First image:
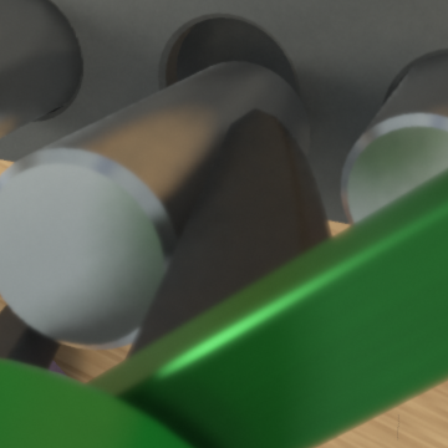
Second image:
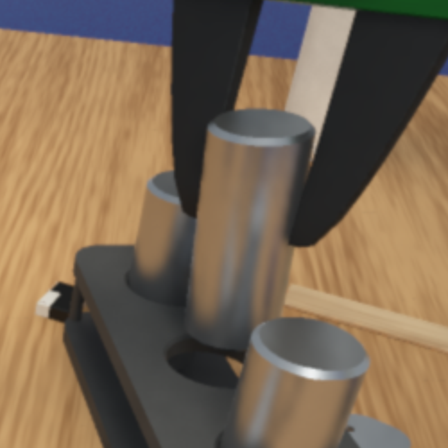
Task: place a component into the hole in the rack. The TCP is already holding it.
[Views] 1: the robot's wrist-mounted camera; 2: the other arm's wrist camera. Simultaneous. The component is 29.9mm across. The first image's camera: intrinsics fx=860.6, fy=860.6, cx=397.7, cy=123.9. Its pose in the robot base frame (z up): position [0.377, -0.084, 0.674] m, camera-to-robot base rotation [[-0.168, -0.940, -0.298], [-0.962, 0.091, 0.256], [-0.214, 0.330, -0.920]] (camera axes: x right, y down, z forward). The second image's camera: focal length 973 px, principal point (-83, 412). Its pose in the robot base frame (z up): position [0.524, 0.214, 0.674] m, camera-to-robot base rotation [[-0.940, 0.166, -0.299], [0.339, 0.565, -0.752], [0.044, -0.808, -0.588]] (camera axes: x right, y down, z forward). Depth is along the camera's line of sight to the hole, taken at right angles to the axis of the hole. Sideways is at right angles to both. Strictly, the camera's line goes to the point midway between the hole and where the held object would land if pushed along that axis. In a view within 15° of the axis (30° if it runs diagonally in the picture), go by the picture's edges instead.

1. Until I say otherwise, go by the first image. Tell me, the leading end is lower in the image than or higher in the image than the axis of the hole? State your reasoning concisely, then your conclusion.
Leading end at (244, 129), hole at (227, 87)
Gap along the axis ≈ 6.8 mm
Pushed straight in, it lands at (256, 118)
Its miss has a component of 29.2 px down in the image
Scale that way ≈ 4.34 px/mm
Offset = 29.2 / 4.34 = 6.7 mm
Final answer: lower
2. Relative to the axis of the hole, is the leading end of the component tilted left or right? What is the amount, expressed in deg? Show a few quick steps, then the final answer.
Leading end at (244, 129)
50 mm back along its center line: (136, 209)
If it were straight, that would be at (125, 234)
The difference has a component of 12.6 px right
At about 5.81 px/mm, that's 12.6 / 5.81 = 2.2 mm
Its tail end leans asin(2.2 / 50) = 3° that way, so its leading end points left
Final answer: 3° left
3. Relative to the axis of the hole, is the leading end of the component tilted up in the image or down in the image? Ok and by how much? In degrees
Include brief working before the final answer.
Leading end at (244, 129)
50 mm back along its center line: (136, 209)
If it were straight, that would be at (125, 234)
The difference has a component of 25.3 px up in the image
At about 5.75 px/mm, that's 25.3 / 5.75 = 4.4 mm
Its tail end leans asin(4.4 / 50) = 5° that way, so its leading end points down in the image
Final answer: 5° down
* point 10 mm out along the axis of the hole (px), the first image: (208, 101)
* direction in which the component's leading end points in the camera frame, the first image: [0.17, -0.25, 0.95]
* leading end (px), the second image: (230, 330)
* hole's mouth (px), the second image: (214, 359)
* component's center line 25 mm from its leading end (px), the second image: (241, 261)
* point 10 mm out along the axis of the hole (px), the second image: (221, 333)
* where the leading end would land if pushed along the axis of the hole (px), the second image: (225, 348)
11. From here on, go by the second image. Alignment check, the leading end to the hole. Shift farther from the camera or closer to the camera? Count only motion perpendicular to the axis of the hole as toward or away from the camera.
closer
